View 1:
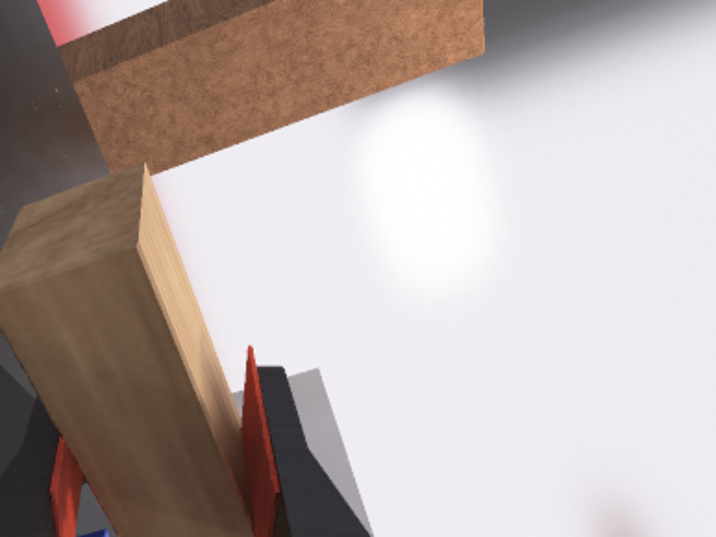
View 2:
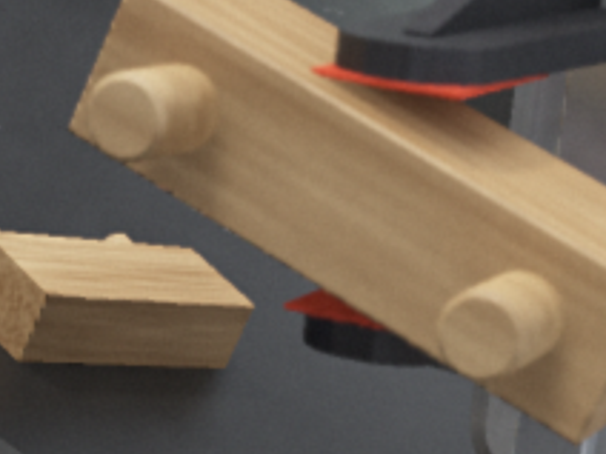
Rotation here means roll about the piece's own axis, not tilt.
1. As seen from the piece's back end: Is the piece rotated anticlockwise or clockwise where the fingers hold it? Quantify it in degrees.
anticlockwise, 20°
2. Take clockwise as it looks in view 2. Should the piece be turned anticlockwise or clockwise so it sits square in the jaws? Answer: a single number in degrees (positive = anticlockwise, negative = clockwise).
20
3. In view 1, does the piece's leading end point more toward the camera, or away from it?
away
